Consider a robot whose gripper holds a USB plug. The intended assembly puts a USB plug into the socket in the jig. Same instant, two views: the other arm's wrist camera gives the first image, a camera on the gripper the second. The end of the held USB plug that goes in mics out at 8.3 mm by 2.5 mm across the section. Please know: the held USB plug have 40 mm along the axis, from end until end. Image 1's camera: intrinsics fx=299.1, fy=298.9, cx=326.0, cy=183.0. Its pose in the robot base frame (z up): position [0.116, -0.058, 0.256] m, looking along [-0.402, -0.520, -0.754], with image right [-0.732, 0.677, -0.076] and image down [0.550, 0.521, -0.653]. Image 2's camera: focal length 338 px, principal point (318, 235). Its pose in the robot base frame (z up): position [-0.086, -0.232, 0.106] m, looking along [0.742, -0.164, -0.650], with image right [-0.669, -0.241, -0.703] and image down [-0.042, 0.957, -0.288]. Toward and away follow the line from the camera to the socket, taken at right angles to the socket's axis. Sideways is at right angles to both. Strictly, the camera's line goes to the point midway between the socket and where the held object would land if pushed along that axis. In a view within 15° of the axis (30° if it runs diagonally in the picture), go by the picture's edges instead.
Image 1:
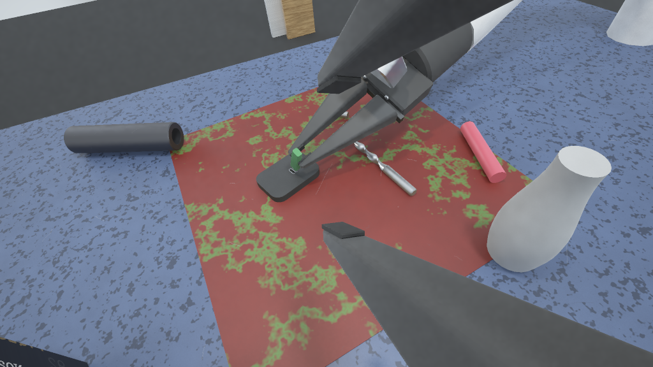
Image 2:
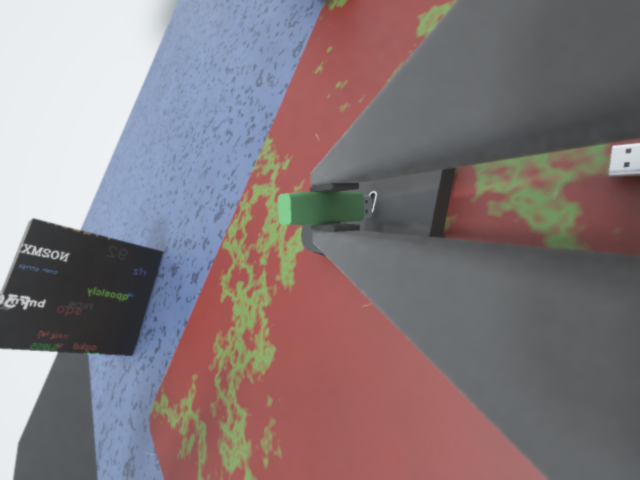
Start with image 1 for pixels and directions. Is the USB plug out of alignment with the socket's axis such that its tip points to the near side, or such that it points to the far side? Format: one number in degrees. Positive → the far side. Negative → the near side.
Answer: 19
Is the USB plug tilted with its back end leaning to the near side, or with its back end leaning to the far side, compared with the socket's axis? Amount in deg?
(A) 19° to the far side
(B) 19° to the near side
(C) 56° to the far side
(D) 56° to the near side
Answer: B
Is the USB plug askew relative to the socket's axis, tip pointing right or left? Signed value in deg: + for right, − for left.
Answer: -9
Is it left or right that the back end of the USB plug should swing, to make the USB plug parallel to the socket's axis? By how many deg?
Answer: 9° left
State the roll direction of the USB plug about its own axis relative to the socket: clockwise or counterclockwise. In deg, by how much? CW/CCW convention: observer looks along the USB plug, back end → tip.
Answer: 0°
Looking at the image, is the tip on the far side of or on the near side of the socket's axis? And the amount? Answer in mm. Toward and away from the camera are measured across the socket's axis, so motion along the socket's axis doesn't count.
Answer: 1 mm to the near side
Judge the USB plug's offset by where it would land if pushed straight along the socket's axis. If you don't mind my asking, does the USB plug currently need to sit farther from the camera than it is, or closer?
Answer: farther
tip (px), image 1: (294, 169)
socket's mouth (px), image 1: (292, 171)
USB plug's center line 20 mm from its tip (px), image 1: (295, 161)
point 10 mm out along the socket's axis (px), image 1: (290, 165)
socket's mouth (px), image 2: (371, 202)
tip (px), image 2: (369, 206)
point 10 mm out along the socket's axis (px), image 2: (355, 193)
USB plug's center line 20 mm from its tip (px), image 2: (331, 207)
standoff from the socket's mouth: 3 mm
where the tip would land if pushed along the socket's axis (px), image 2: (374, 208)
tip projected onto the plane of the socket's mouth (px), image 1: (295, 171)
